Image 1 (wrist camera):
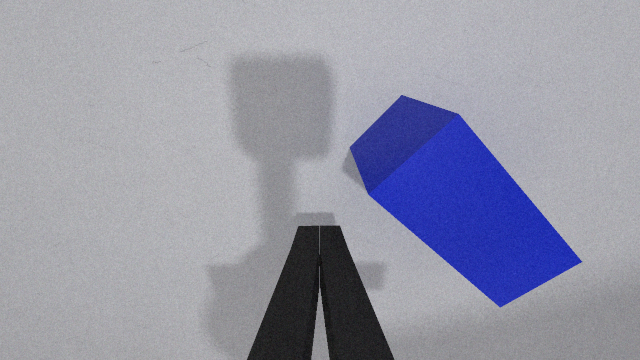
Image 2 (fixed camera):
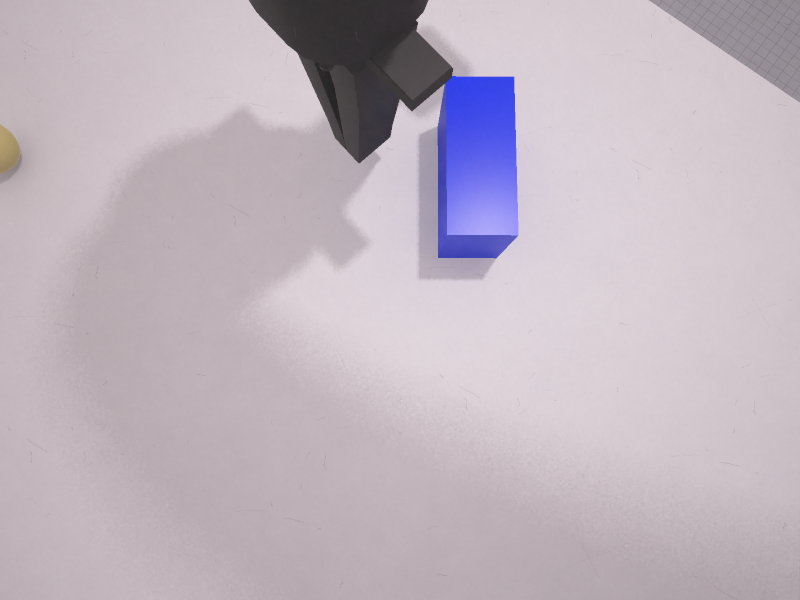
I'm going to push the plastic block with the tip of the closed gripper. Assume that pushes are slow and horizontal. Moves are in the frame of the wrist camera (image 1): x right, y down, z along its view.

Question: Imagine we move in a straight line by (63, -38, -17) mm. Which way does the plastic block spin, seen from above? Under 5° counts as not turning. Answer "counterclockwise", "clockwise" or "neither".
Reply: clockwise

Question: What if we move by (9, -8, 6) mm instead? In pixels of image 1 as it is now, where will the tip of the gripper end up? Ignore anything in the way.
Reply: (336, 227)

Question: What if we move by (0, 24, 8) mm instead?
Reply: (319, 286)

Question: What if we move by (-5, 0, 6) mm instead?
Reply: (309, 241)

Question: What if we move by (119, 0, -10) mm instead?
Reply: (581, 250)
